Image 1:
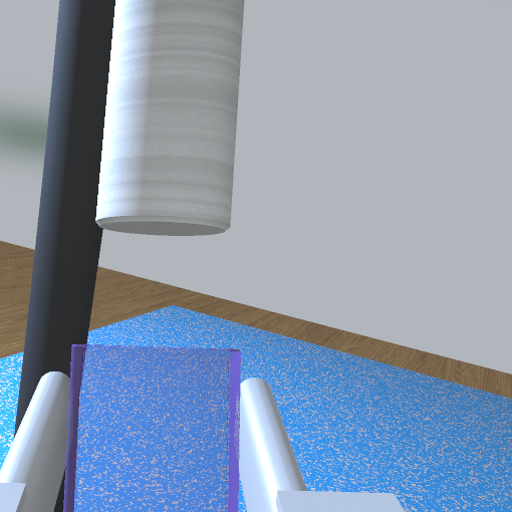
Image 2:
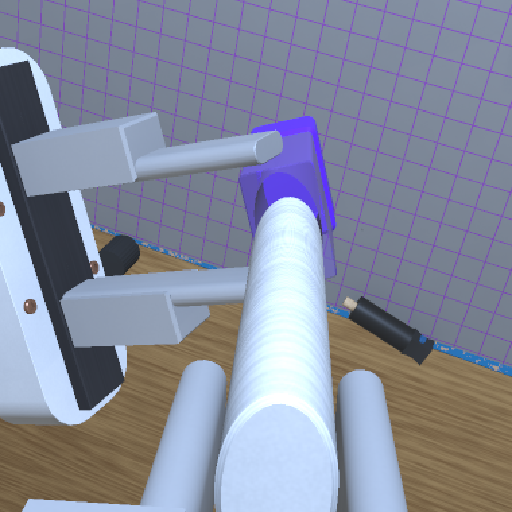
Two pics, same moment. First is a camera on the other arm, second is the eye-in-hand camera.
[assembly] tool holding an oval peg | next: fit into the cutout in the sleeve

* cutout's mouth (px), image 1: [156, 347]
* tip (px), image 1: [161, 228]
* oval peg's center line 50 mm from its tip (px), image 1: [177, 19]
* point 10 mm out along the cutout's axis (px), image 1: [158, 301]
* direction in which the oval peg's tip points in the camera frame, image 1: [-0.07, 0.99, -0.13]
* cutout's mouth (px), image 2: [288, 227]
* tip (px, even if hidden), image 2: [287, 255]
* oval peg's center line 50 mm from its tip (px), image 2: [283, 341]
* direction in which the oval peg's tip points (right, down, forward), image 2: [0.02, -0.32, 0.95]
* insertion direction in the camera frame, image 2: [0.03, -0.28, 0.96]
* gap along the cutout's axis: 26 mm
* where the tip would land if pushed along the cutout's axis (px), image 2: [289, 227]
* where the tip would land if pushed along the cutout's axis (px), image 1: [157, 347]
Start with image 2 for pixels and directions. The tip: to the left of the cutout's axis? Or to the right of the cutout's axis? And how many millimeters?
0 mm
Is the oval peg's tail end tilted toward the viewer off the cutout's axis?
no
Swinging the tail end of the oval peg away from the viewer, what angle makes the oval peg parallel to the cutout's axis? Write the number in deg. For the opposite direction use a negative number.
-2
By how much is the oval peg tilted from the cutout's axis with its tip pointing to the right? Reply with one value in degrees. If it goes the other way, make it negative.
0
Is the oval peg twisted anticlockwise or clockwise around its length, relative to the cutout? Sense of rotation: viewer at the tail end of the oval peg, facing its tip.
clockwise
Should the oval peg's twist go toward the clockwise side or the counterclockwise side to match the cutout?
counterclockwise
